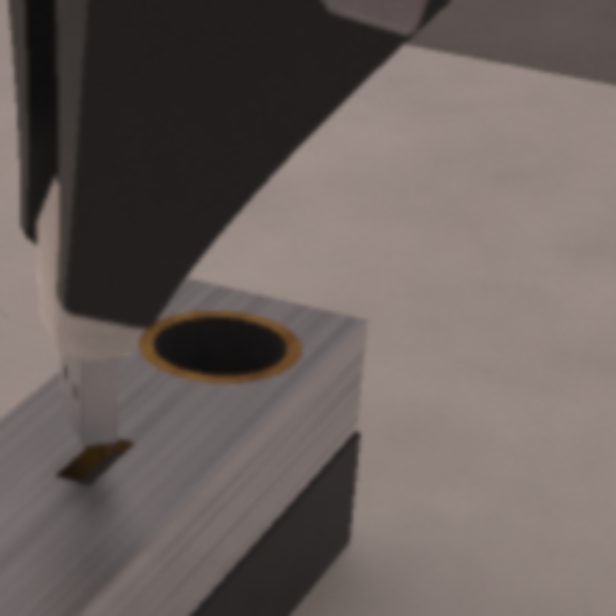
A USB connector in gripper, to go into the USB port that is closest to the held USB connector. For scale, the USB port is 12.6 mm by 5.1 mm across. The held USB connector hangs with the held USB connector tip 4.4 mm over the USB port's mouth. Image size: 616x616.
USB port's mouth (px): [95, 459]
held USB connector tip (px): [88, 423]
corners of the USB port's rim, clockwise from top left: [53, 476], [101, 433], [136, 442], [89, 486]
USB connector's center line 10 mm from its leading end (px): [88, 346]
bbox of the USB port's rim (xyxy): [53, 433, 136, 486]
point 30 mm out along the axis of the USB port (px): [93, 222]
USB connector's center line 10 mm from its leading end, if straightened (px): [88, 346]
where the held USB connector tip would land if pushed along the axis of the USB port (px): [89, 454]
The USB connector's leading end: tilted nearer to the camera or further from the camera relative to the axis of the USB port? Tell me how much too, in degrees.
0°
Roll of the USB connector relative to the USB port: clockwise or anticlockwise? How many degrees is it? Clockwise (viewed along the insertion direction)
42° anticlockwise
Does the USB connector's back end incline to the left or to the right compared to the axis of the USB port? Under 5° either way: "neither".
neither
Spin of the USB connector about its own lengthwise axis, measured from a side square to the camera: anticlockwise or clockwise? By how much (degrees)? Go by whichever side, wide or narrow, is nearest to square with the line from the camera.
13° anticlockwise
